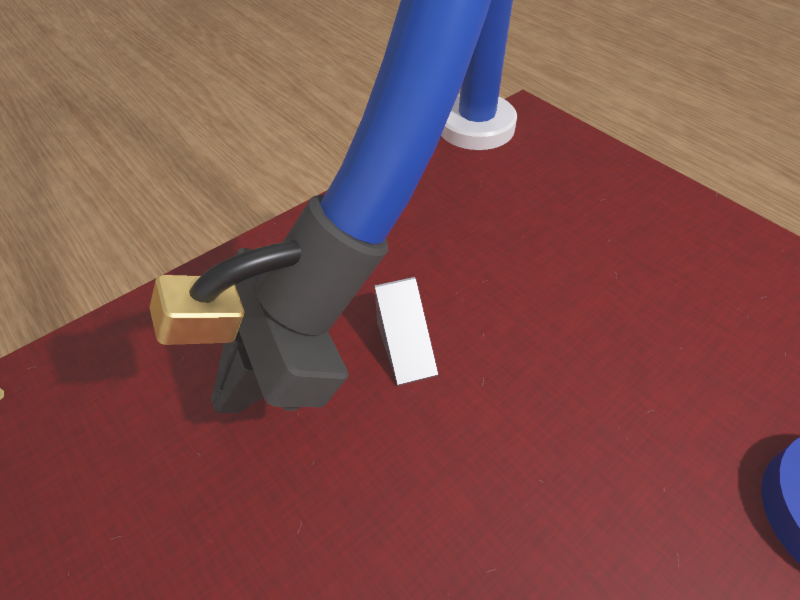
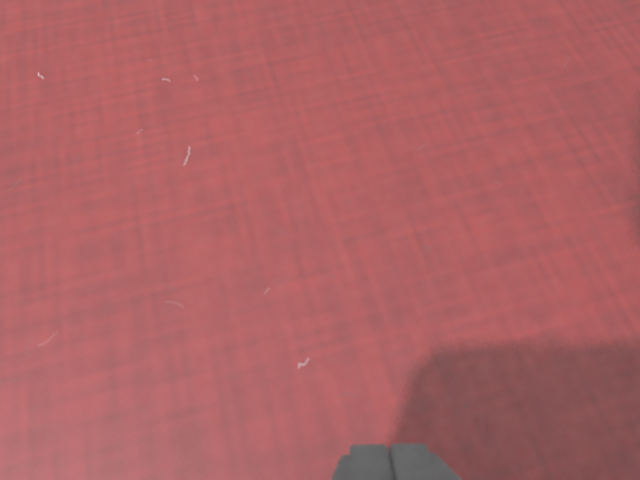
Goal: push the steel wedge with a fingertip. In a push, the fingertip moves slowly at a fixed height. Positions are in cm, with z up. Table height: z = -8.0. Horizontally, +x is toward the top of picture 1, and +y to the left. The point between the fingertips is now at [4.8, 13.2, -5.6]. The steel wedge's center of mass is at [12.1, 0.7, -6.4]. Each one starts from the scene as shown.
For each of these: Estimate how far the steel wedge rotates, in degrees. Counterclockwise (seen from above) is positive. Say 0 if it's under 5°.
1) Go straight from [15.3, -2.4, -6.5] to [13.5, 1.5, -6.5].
34
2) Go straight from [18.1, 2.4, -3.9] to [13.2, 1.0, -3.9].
0
